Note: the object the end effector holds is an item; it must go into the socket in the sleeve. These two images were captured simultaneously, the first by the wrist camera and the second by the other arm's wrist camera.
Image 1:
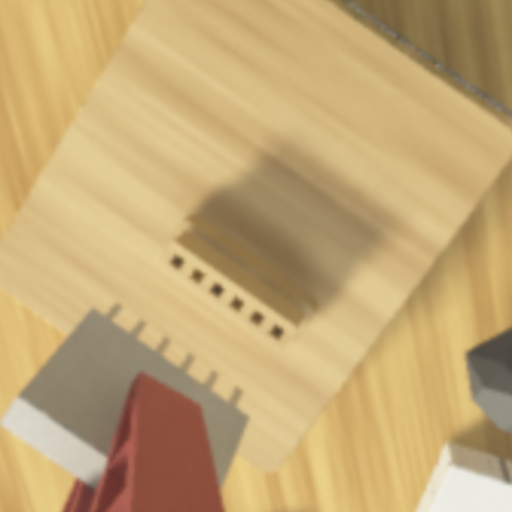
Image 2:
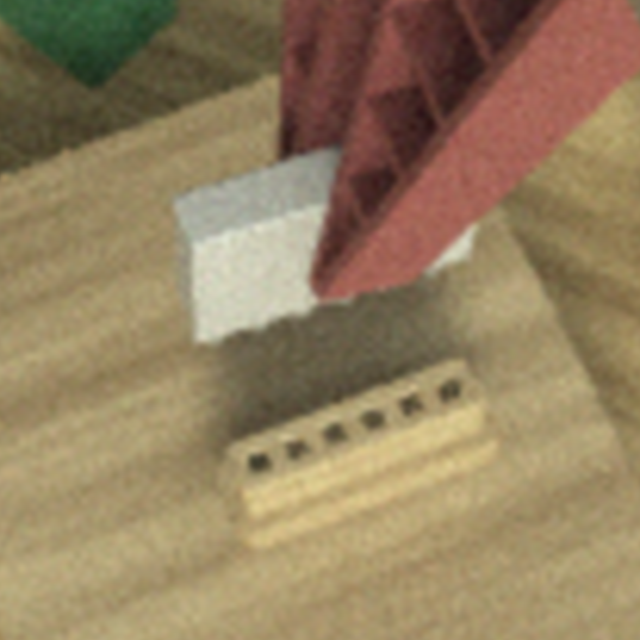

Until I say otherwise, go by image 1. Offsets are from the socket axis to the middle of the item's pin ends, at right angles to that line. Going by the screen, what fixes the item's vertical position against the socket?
Bring it lower
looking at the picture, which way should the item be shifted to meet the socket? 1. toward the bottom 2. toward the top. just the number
1
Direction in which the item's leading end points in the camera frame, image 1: [0.15, -0.31, 0.94]
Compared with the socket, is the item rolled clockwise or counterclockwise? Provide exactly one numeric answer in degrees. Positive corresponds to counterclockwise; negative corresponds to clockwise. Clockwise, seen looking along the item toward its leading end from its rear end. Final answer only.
-2
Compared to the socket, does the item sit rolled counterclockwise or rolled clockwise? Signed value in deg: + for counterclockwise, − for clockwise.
-2
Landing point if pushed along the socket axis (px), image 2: [339, 420]
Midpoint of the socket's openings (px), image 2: [353, 424]
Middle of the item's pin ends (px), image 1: [177, 349]
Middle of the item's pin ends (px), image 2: [321, 304]
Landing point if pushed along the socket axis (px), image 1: [224, 288]
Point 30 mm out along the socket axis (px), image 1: [186, 351]
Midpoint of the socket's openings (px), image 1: [227, 296]
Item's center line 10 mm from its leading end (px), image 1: [159, 379]
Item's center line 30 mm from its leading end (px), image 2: [329, 195]
